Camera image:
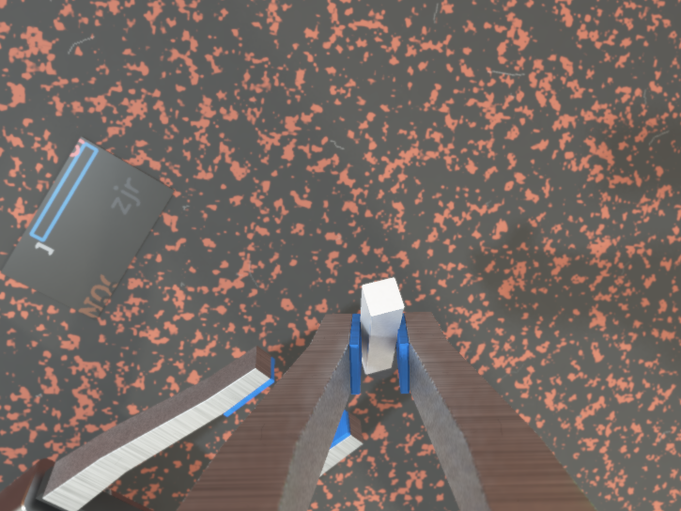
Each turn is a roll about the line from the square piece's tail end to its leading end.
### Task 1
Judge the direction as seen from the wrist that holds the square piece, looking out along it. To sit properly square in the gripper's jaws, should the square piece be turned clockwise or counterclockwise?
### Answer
clockwise
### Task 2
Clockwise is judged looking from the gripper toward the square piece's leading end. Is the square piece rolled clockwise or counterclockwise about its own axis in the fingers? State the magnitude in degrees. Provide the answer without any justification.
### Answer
counterclockwise, 15°
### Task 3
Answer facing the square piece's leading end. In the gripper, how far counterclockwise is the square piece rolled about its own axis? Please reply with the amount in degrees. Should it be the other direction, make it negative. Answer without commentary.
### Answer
-15
